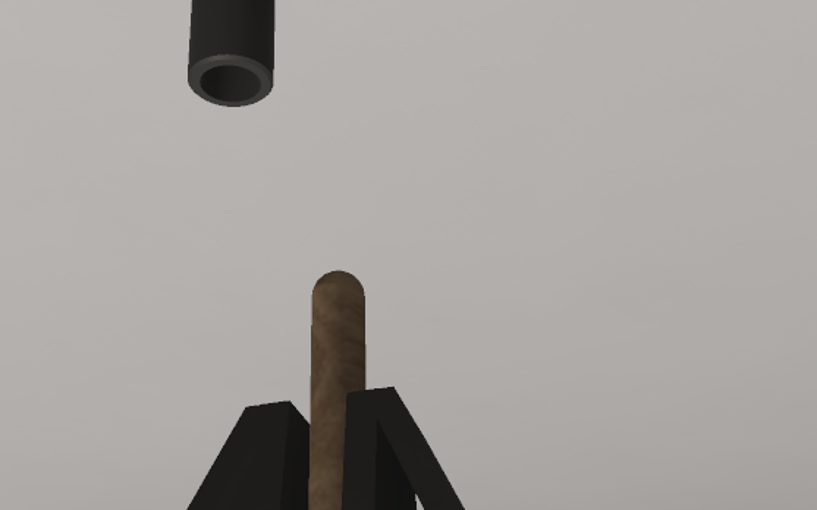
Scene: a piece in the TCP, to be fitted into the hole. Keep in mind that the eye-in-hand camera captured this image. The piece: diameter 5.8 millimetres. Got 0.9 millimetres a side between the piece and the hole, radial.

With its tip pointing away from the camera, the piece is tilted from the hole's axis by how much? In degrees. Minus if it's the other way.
5

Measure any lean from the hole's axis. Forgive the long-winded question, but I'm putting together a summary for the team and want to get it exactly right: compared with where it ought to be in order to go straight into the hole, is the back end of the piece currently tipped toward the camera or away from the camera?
Toward

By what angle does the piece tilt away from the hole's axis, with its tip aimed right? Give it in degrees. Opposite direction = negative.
1

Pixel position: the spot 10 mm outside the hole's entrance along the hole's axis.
(227, 154)

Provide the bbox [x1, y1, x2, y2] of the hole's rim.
[199, 65, 261, 101]

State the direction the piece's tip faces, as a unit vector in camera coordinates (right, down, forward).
[0.01, -0.90, 0.44]

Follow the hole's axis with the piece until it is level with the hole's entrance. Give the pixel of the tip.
(336, 65)

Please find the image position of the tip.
(338, 274)

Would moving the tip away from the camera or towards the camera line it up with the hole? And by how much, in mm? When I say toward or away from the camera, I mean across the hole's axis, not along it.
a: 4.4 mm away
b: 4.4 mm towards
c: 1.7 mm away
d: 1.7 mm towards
a

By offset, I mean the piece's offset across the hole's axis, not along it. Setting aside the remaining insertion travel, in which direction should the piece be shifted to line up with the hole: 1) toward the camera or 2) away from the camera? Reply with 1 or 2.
2

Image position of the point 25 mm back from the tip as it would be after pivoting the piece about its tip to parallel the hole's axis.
(340, 500)

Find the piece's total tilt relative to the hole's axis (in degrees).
5°
